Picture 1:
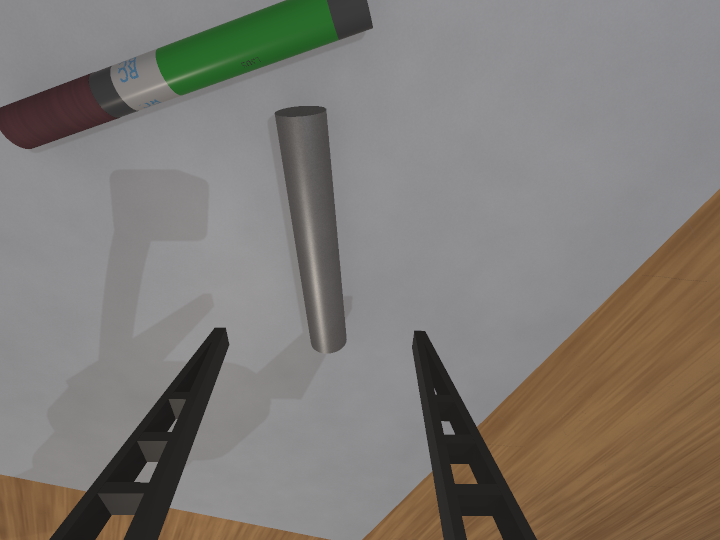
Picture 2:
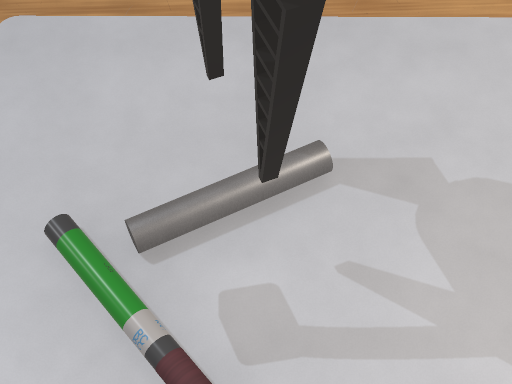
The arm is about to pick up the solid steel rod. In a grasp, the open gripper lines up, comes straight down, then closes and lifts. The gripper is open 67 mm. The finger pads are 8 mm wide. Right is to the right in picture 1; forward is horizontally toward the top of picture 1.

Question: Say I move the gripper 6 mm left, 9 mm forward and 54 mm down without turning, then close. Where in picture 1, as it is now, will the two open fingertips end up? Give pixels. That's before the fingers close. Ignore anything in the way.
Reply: (243, 241) and (387, 244)

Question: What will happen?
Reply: It's held firmly, and lifts cleanly.

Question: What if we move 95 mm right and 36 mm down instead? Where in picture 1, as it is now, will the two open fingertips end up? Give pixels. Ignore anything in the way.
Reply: (465, 277) and (615, 280)

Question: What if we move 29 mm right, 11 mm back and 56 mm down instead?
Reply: (321, 273) and (455, 276)

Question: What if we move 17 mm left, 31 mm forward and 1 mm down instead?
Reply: (157, 262) and (368, 266)

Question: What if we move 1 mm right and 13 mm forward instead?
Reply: (224, 308) and (419, 311)
